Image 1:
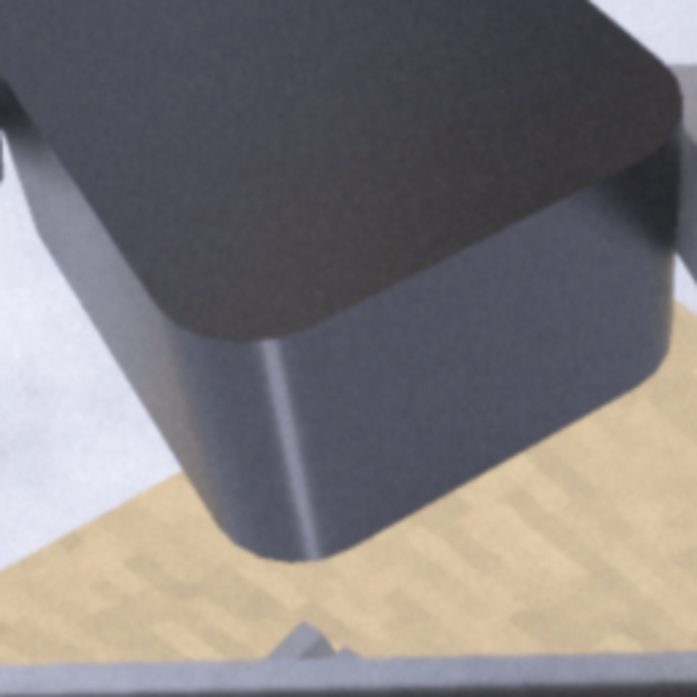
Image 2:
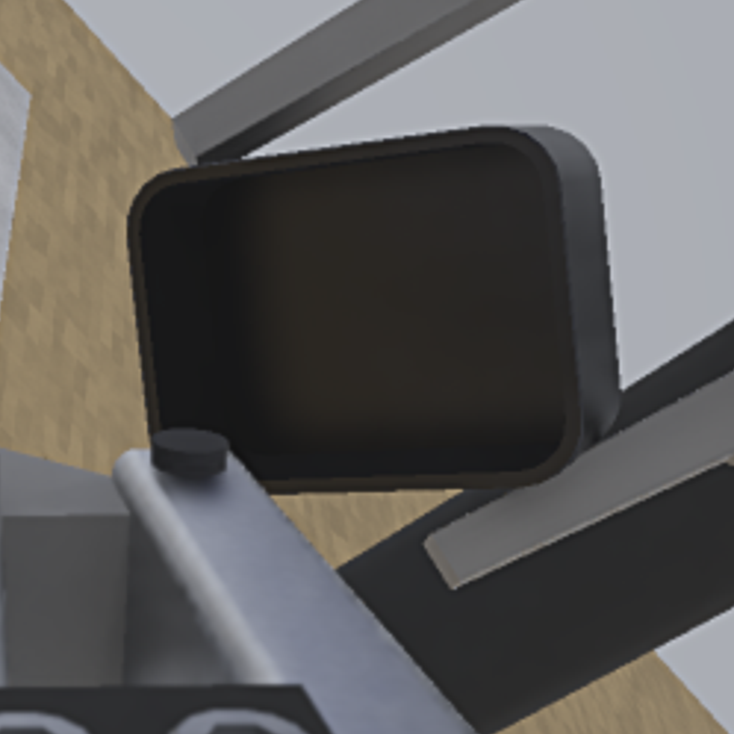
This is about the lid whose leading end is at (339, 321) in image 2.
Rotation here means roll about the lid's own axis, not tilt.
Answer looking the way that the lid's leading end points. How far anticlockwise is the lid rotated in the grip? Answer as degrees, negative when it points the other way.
29
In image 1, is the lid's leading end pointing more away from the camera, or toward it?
Away
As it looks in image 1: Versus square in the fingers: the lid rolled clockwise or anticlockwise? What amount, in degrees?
Anticlockwise, 29°
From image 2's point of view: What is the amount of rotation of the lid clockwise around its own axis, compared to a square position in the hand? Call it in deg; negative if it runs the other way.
29
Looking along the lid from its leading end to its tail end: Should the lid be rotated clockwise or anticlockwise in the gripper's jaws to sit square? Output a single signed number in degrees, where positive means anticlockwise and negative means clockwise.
29
